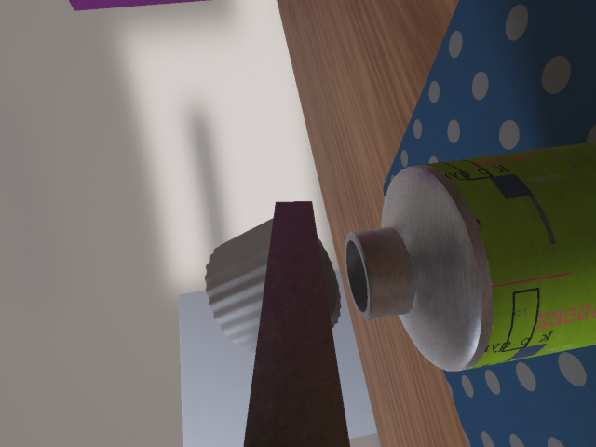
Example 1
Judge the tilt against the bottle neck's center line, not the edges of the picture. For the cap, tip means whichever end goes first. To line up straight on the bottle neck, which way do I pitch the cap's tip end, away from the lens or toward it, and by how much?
Away from the lens, 31.2°

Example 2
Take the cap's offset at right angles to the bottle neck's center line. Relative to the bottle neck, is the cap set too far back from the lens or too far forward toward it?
Too far forward toward the lens, 14.6 mm.

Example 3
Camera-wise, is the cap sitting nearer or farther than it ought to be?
nearer

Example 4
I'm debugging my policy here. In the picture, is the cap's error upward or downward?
Upward

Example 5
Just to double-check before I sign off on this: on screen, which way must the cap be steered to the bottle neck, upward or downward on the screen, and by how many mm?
Downward, 4.7 mm

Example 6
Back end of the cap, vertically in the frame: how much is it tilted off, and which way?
12.1°, down

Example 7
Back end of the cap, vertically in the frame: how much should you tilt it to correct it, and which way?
12.1°, up
